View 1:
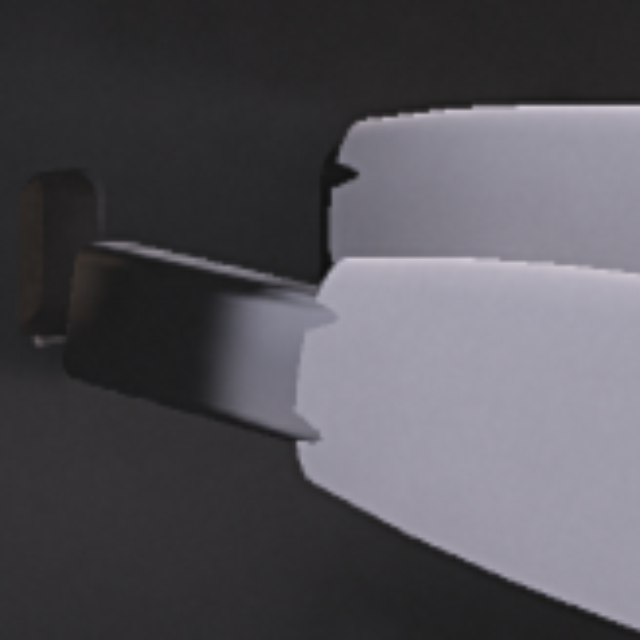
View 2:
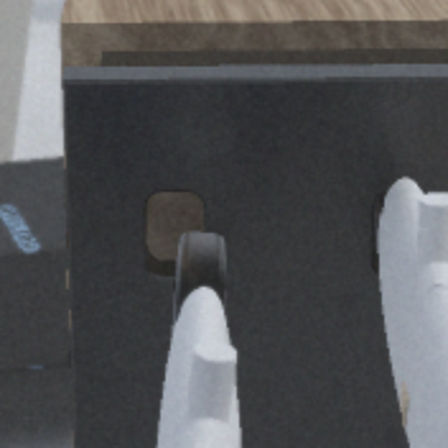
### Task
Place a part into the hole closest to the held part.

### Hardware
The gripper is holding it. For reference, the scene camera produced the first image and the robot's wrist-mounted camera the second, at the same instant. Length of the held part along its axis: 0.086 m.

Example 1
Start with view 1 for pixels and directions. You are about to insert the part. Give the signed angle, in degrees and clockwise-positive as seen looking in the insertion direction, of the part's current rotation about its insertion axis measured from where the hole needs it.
+6°

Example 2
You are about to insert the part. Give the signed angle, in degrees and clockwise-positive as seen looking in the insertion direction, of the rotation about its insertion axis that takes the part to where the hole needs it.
-6°

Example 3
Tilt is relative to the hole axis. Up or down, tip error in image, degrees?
Up 3°

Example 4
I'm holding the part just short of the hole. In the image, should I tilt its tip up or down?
Down

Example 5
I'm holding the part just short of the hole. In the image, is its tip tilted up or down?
Up

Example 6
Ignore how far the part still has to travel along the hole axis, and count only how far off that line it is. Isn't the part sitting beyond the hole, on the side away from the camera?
Yes

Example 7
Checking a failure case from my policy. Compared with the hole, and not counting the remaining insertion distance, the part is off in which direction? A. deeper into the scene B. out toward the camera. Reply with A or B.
A

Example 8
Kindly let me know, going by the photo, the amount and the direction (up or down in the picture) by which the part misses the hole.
Down, 2.8 mm

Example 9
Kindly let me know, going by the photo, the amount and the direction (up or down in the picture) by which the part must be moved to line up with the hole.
Up, 2.8 mm

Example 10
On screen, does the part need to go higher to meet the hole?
Yes
